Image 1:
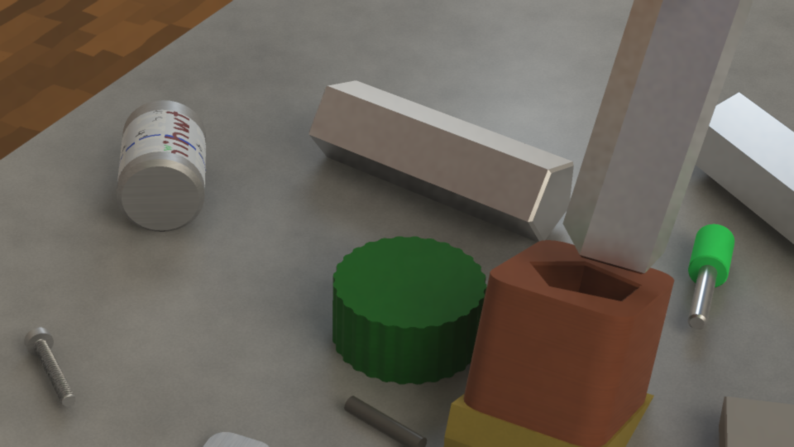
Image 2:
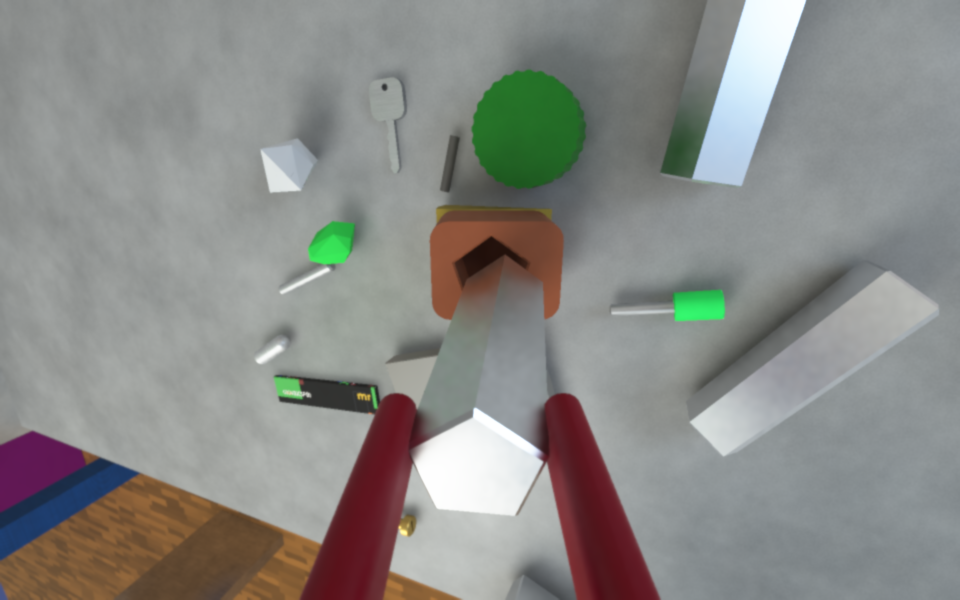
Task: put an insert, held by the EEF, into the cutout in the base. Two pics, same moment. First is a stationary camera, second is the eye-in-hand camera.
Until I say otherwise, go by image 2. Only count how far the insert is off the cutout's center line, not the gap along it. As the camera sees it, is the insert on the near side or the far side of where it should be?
the far side

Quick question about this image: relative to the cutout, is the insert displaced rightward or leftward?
It's displaced rightward.

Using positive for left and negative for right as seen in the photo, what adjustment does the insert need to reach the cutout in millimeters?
+5.1 mm

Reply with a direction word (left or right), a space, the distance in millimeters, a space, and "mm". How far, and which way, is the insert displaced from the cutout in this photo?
right 5.1 mm

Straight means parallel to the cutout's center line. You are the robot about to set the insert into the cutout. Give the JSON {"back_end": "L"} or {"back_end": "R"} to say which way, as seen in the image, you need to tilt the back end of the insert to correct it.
{"back_end": "R"}

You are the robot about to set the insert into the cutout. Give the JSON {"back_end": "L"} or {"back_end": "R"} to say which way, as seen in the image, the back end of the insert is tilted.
{"back_end": "L"}

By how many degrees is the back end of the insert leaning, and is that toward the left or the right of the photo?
8°, toward the left.

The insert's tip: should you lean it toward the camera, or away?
away

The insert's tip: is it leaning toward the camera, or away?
toward
